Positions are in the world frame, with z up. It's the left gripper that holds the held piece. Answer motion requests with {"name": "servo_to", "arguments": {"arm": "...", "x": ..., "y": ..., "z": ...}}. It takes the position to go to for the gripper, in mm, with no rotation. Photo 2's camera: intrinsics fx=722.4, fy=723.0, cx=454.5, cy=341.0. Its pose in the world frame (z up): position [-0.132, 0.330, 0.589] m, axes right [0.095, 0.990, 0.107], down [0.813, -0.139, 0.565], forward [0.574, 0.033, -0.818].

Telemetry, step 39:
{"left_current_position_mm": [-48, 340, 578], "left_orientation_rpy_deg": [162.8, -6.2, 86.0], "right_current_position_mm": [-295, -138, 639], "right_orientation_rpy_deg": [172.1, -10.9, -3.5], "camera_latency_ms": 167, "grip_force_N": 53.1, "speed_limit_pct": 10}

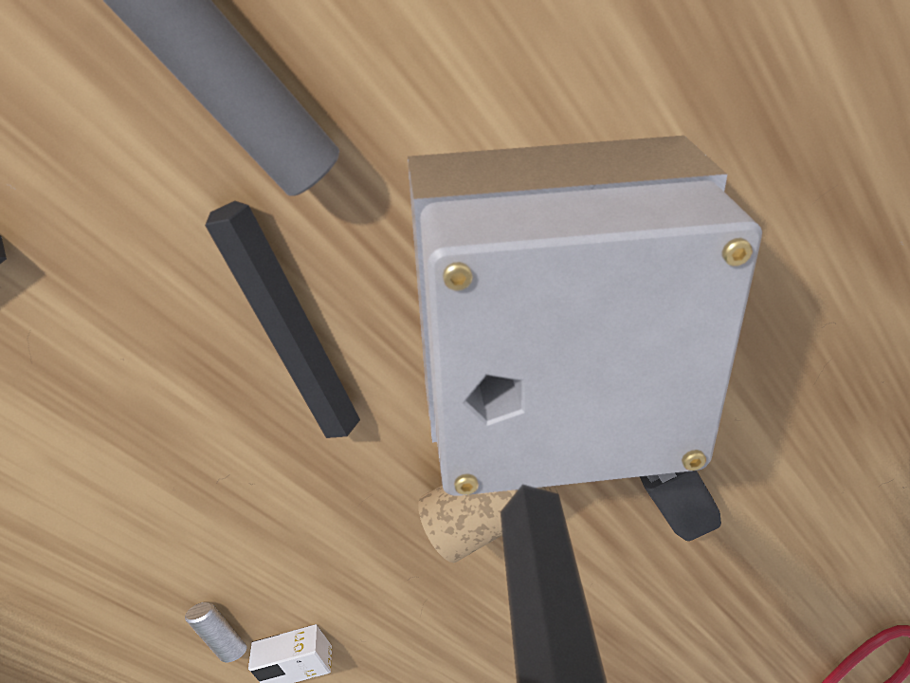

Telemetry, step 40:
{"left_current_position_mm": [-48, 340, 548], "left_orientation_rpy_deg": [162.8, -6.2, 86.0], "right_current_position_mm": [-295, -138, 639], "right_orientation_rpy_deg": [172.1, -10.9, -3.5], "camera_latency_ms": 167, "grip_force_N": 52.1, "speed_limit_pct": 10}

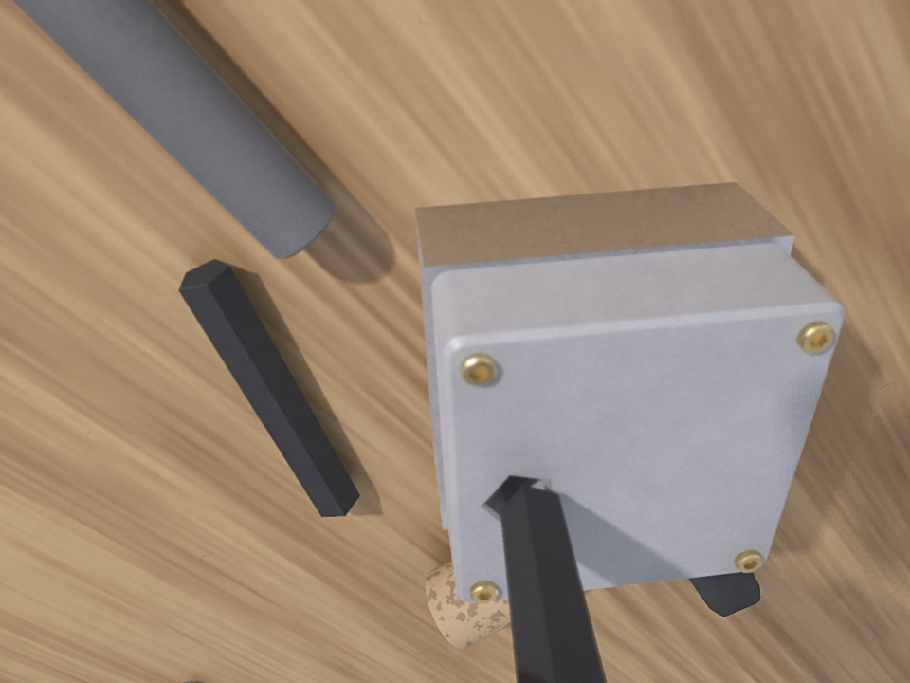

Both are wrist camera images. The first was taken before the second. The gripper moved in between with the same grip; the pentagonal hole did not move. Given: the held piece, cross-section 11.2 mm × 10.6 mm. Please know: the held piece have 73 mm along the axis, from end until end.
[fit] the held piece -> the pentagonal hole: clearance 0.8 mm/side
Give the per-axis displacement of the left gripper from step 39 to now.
[0, 0, -30]

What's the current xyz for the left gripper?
[-48, 340, 548]

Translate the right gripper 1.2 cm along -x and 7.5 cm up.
{"name": "servo_to", "arguments": {"arm": "right", "x": -307, "y": -138, "z": 714}}
